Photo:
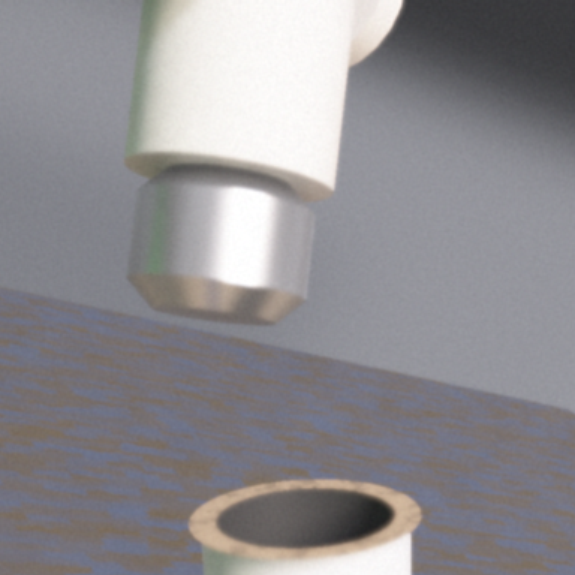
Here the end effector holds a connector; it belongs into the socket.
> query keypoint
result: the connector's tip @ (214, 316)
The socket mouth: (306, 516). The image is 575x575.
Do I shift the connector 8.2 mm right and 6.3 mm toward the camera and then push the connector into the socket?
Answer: Not yet. Tilt the connector's back end 9° left and 17° toward the camera, pivoting on its tip. Then make that move, and guide it straight in.

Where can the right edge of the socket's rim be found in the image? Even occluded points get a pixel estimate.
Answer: (394, 511)

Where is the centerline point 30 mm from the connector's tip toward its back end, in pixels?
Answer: (248, 23)

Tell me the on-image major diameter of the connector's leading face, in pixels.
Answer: 126 px

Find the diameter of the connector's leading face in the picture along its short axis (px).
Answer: 12 px

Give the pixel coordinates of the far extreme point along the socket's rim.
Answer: (302, 488)

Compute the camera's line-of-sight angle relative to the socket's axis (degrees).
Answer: 70°

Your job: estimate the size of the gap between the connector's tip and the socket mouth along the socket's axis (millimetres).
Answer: 19.7 mm

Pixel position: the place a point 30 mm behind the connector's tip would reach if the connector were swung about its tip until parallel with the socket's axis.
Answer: (195, 2)

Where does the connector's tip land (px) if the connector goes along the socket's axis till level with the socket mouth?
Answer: (225, 500)

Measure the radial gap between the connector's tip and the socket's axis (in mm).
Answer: 10.3 mm
